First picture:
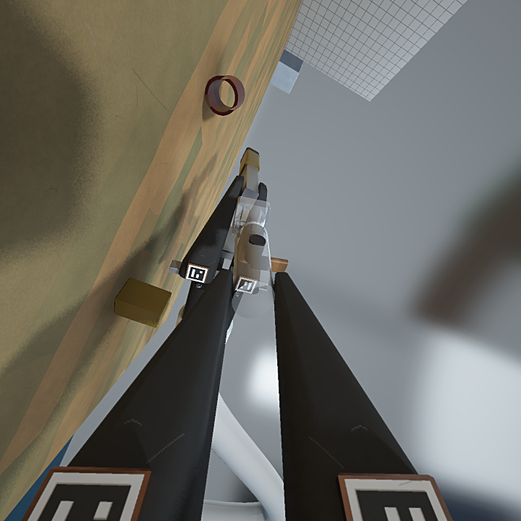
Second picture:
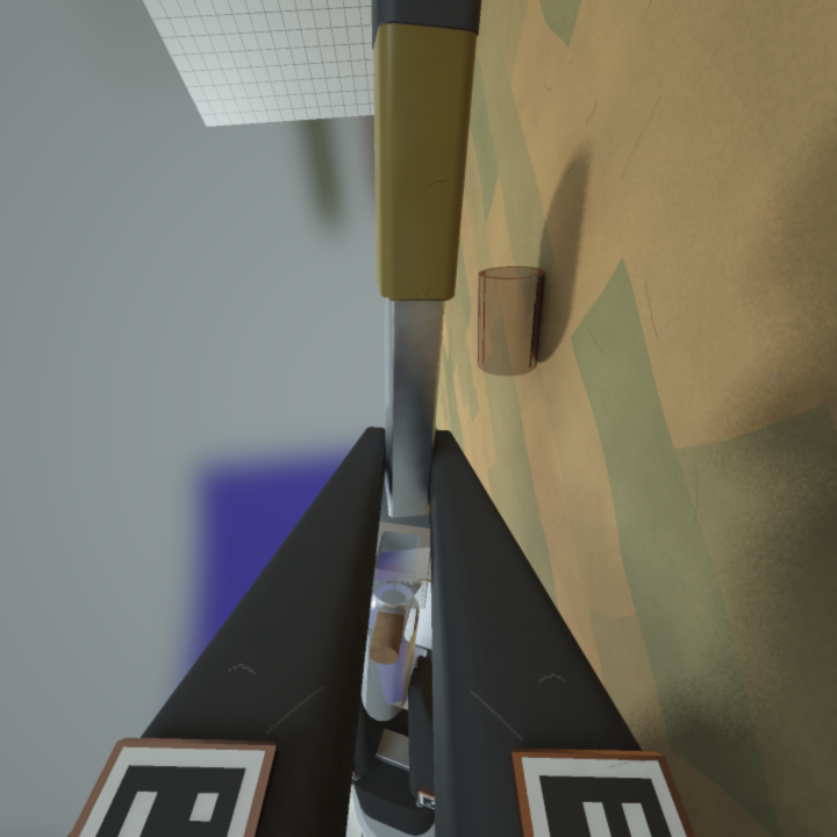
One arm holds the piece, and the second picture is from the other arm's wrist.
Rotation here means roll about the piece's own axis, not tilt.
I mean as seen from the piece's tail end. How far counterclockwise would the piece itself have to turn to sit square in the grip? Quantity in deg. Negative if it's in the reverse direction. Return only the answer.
11.6
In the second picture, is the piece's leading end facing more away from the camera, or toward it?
Toward
